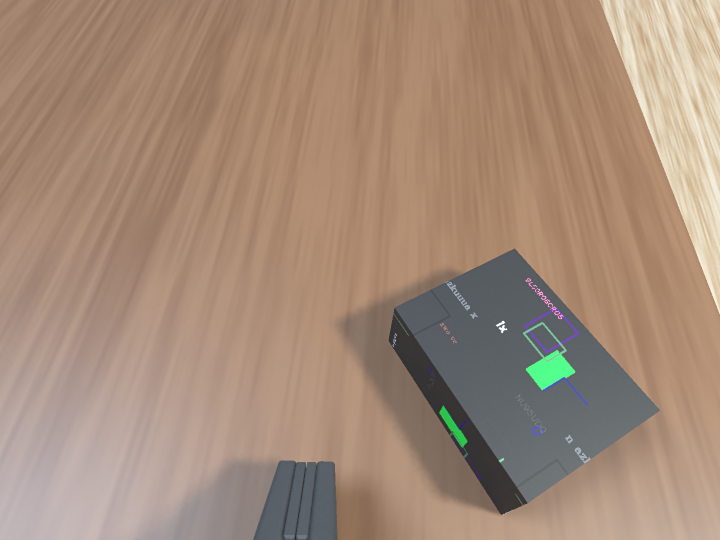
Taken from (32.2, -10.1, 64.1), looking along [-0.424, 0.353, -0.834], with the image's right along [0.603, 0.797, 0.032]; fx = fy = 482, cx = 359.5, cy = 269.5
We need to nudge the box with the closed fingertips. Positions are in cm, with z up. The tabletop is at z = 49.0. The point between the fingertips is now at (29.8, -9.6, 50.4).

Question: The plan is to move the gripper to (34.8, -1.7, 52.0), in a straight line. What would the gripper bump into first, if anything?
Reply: The box

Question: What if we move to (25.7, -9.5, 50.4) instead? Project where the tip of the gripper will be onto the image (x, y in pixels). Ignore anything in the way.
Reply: (232, 364)

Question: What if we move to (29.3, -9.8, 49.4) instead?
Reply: (290, 483)
